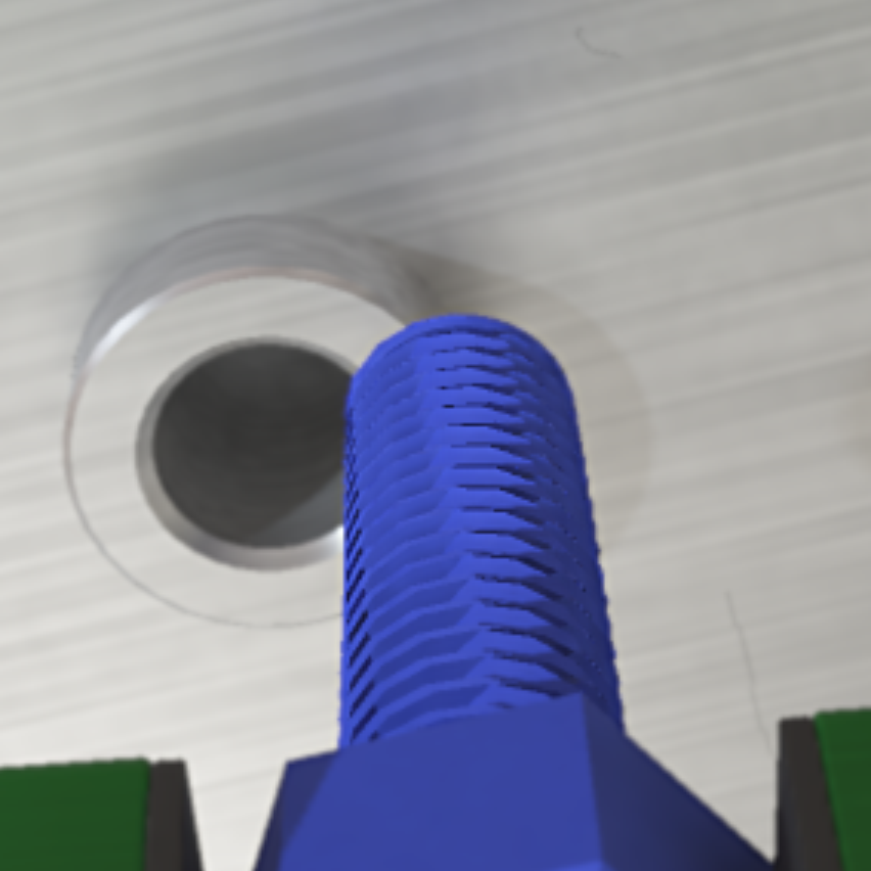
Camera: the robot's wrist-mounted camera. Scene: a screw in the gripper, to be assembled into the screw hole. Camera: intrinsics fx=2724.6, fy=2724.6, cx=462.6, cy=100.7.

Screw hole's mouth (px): x=268, y=456
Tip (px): x=460, y=413
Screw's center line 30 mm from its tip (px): x=490, y=858
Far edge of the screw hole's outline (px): x=272, y=557
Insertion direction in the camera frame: [-0.05, -0.37, 0.93]
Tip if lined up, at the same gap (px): x=264, y=559
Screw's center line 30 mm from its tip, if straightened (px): x=504, y=860
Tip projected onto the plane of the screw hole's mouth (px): x=451, y=318

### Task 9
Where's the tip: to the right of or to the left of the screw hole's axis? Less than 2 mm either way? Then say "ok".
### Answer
Right

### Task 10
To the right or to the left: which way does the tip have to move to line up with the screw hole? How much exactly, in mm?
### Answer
Left, 8 mm

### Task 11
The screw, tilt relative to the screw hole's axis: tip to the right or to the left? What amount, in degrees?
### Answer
Right, 1°

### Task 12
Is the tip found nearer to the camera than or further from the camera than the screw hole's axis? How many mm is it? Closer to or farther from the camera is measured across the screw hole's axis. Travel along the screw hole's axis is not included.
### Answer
Nearer, 7 mm

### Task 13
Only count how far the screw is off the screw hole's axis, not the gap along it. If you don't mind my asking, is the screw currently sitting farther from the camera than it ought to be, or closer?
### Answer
closer
